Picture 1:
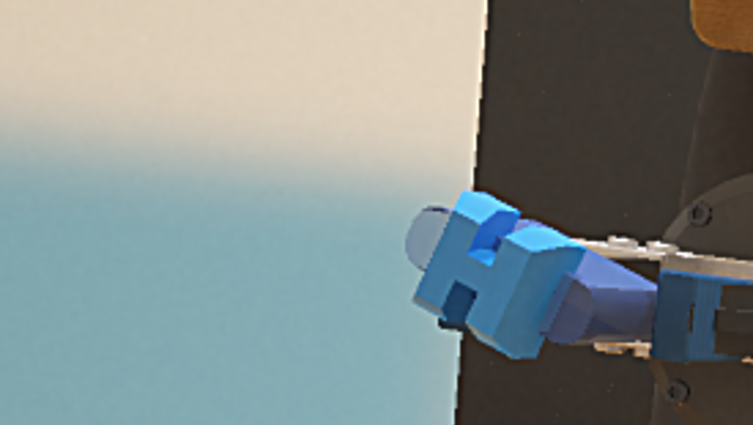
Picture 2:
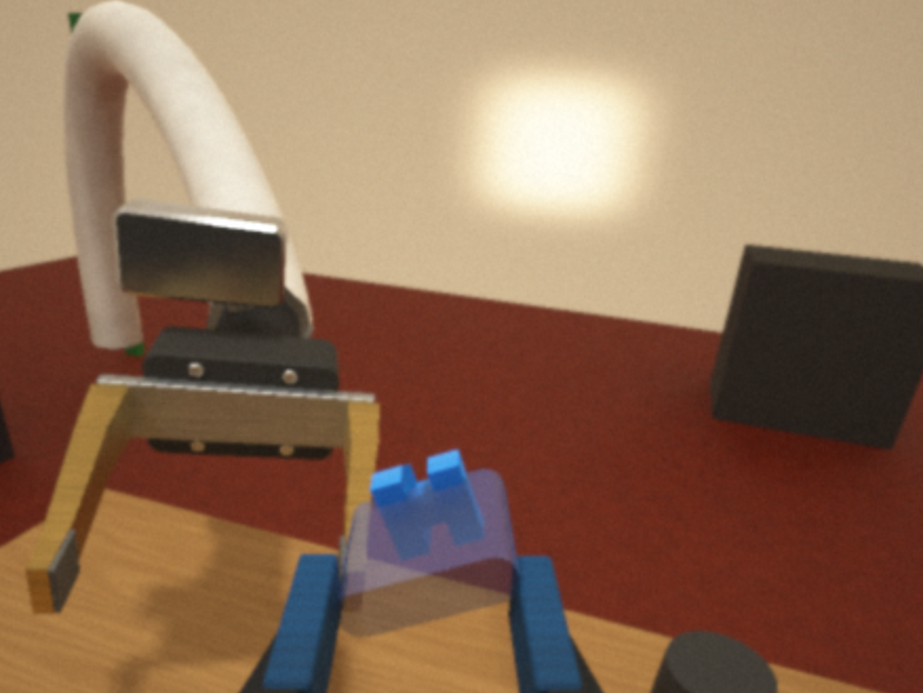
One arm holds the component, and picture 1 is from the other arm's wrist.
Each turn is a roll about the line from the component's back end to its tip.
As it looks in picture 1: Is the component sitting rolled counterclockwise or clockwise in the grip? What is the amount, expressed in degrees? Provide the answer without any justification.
Clockwise, 20°
